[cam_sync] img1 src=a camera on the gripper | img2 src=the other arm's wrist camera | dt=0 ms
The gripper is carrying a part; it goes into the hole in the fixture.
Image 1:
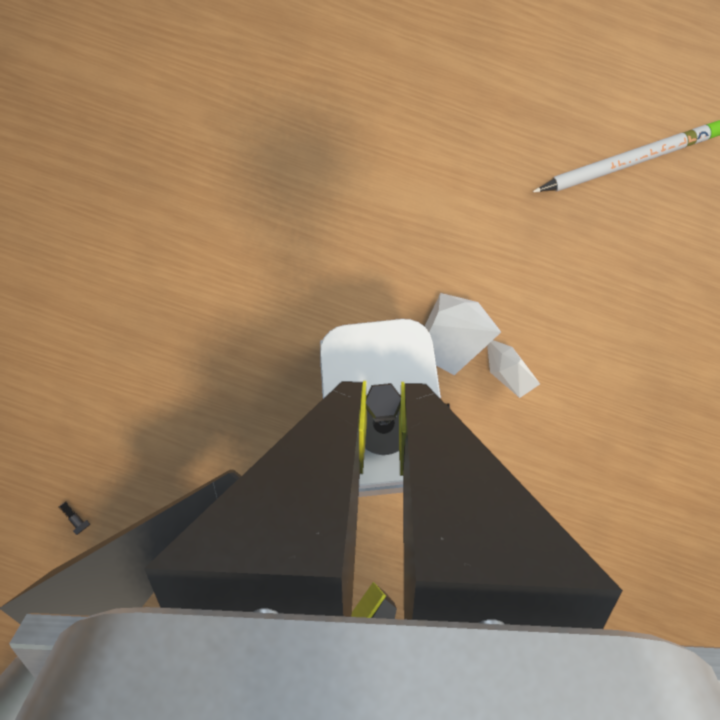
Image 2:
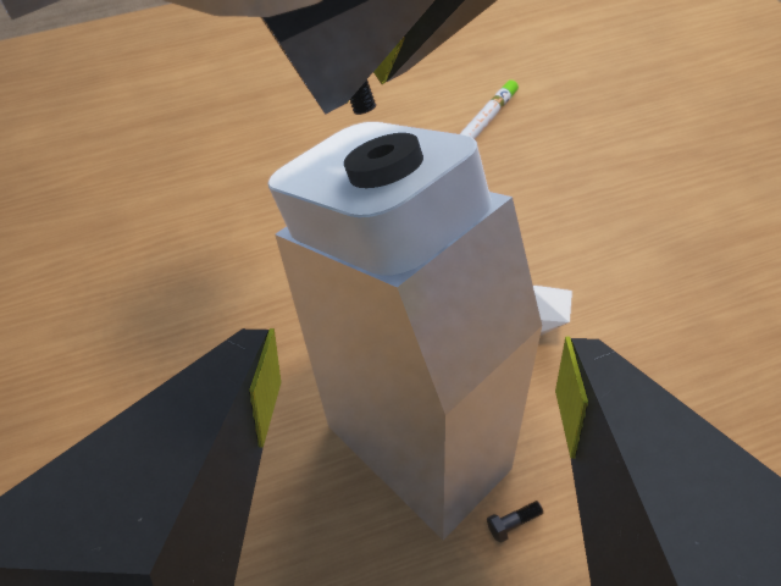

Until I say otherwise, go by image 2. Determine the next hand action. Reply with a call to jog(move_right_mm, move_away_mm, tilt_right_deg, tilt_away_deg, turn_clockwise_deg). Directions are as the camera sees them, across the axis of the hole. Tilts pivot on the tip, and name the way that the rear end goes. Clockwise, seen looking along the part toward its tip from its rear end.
jog(0.2, -0.2, 0, 0, 0)

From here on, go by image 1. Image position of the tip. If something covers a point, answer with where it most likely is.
(383,415)

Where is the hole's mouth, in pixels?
(383,422)

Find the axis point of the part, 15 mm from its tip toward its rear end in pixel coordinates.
(383,405)

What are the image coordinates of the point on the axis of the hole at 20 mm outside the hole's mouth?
(383,410)

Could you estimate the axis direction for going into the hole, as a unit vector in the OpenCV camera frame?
[0.04, 0.31, 0.95]

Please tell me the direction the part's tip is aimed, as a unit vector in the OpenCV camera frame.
[0.04, 0.31, 0.95]

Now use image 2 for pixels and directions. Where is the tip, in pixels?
(365,109)

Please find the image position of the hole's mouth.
(380,151)

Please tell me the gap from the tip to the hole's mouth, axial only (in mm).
11.3

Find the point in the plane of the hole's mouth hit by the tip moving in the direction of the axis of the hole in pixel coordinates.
(379,151)

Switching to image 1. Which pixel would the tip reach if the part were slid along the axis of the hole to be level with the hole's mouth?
(383,422)
